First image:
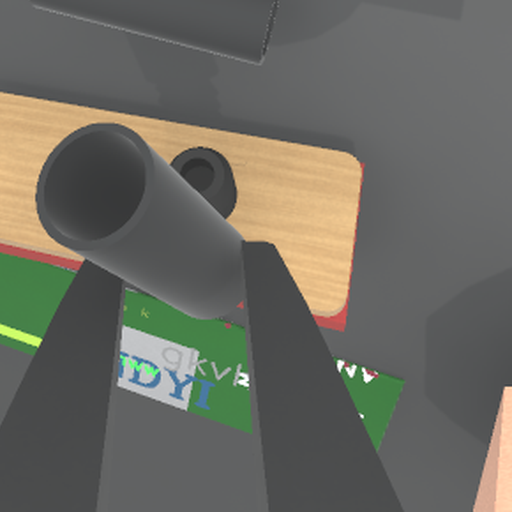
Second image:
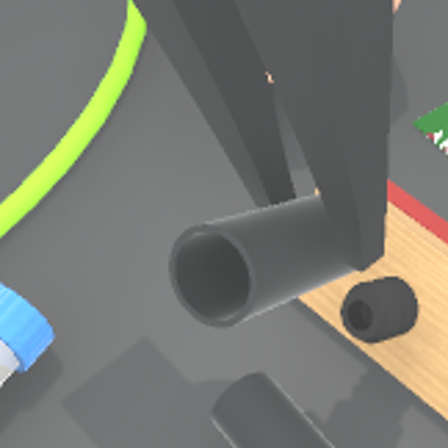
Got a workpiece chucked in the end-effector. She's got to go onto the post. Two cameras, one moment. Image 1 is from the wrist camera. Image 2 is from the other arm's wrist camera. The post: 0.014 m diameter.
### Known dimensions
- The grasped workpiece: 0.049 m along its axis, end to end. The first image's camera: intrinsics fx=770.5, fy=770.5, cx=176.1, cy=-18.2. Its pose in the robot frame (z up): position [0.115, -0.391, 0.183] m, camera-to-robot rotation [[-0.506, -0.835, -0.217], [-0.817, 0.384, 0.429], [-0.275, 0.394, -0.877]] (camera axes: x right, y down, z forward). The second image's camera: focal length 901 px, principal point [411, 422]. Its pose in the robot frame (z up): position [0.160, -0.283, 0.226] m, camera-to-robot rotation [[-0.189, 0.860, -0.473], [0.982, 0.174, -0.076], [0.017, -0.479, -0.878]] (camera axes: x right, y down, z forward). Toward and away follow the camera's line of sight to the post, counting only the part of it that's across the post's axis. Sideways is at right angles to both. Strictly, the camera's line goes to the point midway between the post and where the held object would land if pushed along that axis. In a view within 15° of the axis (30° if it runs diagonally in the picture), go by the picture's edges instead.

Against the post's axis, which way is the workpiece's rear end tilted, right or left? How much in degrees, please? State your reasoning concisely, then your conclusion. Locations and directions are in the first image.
Leading end at [208, 269]
30 mm back along its center line: [147, 223]
If it were straight, that would be at [185, 222]
The difference has a component of 36.2 px left
At about 6.86 px/mm, that's 36.2 / 6.86 = 5.3 mm
Its rear end leans asin(5.3 / 30) = 10° that way, so its leading end points right
Answer: Left, 10°
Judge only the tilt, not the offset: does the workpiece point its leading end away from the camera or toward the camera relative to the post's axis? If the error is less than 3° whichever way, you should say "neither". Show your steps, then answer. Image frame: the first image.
Leading end at [208, 269]
30 mm back along its center line: [147, 223]
If it were straight, that would be at [185, 222]
The difference has a component of 16.1 px away from the camera
At about 6.74 px/mm, that's 16.1 / 6.74 = 2.4 mm
Its rear end leans asin(2.4 / 30) = 5° that way, so its leading end points toward the camera
Answer: Toward
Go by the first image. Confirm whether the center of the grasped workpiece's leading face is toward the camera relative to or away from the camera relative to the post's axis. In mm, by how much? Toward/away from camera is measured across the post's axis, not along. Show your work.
The first image: leading end at [208, 269], post at [197, 174]
The second image: leading end at [349, 229], post at [359, 315]
Let g be the gap along the axis, d the offset away from the first image's camera, and s the offset to the right in the first image
s ≈ -4.9 mm
In the first image it looks -15.9 mm out along the axis: 0.34 g + 0.94 d + 0.04 s = -15.9
In the second image it looks -2.7 mm out along the axis: 0.63 g + 0.16 d + 0.76 s = -2.7
Solving: g = 6.5 mm, d = -19.0 mm
Answer: Toward, 19.0 mm
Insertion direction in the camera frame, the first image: [0.15, 0.54, 0.83]
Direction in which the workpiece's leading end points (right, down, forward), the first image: [0.33, 0.52, 0.79]
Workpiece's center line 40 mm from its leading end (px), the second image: [242, 266]
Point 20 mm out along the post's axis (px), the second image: [300, 331]
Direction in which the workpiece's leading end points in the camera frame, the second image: [0.40, -0.34, 0.85]
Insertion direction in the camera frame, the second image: [0.56, -0.26, 0.79]
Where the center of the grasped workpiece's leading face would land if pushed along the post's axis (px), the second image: [368, 226]
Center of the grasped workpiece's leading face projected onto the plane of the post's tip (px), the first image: [212, 277]
